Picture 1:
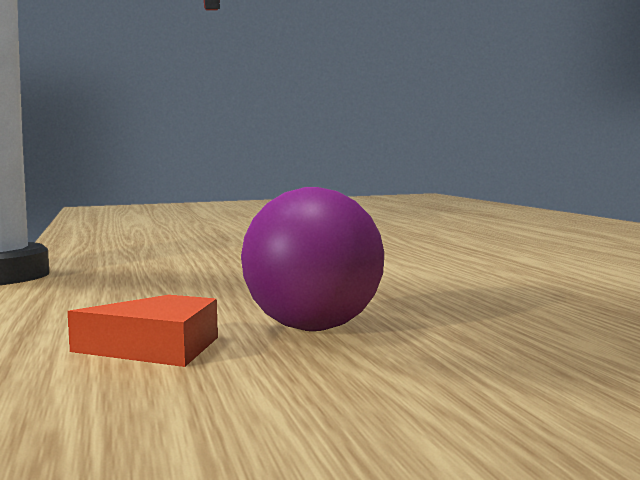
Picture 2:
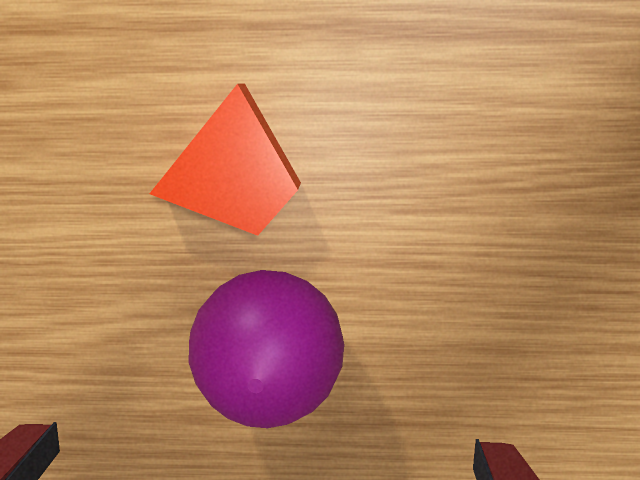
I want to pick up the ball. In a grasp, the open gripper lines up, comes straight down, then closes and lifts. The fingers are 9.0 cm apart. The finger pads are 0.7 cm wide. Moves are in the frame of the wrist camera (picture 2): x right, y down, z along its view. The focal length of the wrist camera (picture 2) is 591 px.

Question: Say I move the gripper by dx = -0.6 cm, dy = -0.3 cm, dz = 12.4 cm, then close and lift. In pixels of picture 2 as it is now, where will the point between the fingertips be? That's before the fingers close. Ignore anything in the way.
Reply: [276, 336]

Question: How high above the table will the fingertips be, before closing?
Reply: 3.6 cm

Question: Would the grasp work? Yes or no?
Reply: Yes
